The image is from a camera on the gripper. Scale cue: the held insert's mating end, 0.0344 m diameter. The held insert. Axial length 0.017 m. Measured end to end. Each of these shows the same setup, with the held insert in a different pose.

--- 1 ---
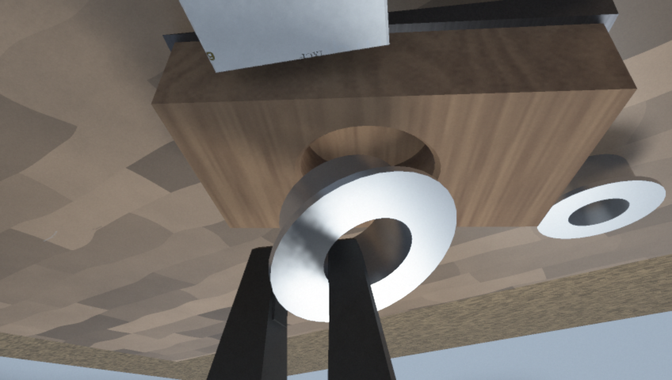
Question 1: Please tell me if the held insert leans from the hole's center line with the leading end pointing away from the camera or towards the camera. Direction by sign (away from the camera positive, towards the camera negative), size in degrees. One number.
18.9
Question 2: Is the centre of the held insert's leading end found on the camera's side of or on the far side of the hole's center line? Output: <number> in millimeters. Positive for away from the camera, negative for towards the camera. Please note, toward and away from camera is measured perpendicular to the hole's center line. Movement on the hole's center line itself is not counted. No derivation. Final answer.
-2.7
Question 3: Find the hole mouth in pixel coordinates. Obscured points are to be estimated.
(366, 174)
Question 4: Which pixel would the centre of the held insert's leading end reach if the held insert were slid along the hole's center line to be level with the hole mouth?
(344, 168)
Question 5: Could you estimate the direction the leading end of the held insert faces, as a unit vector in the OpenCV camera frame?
[-0.35, -0.58, 0.74]

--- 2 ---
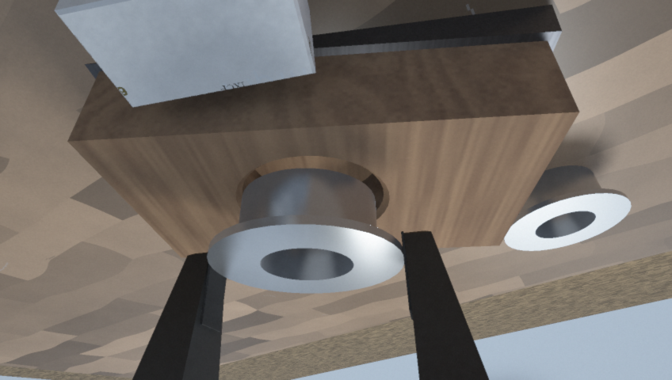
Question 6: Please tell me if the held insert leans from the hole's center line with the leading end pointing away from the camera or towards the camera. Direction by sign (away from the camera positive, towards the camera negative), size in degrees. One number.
-2.7
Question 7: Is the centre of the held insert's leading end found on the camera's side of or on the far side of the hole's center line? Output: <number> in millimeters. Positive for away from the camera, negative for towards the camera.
-3.3
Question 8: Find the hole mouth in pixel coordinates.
(313, 202)
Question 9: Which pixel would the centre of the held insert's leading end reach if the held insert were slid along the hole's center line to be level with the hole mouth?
(309, 196)
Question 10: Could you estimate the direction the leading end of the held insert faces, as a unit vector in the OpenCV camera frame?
[0.00, -0.86, 0.50]
